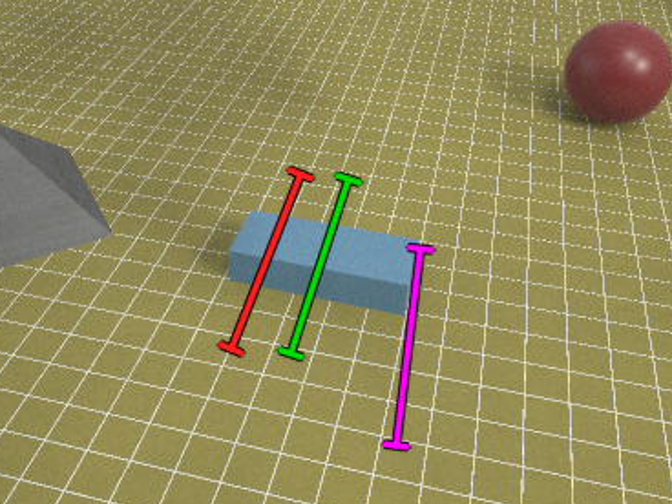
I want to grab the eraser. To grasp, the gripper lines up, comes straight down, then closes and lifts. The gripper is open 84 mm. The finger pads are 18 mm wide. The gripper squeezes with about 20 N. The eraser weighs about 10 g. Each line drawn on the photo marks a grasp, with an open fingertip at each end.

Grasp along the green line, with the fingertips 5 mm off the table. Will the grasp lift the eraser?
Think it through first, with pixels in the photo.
Open fingertips: (290, 353) and (348, 179)
Way in: clear.
The fingers overlap it by 6 mm from their tips.
Width at the pads: 20 mm
Once gripped, the pads press on it head-on.
Weight: about 10 g
Center of mass: (324, 260), 1 mm horizontally from the middle of where it's gripped
The pads can hold that.
Answer: Yes.
